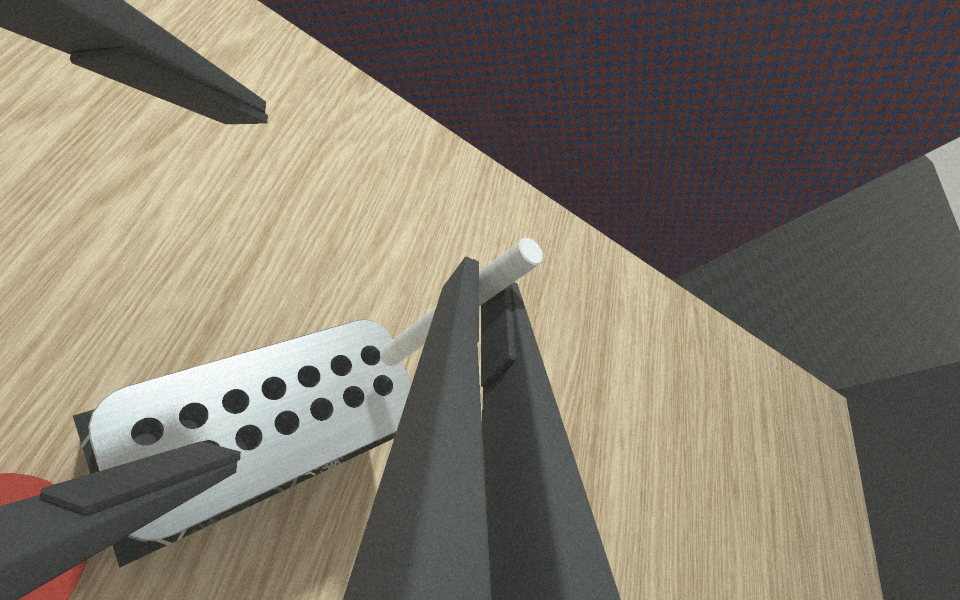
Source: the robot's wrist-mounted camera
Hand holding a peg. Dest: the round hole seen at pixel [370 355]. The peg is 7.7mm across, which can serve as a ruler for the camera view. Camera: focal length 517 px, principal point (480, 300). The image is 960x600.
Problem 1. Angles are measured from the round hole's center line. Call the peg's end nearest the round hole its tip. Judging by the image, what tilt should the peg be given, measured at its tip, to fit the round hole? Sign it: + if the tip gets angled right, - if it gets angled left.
4°
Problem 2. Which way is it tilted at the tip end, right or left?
left
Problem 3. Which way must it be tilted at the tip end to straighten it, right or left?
right
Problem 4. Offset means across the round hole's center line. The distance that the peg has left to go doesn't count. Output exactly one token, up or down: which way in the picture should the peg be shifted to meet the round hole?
up
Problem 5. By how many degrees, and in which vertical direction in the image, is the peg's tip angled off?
3° down
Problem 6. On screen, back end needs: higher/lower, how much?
Lower, 3°
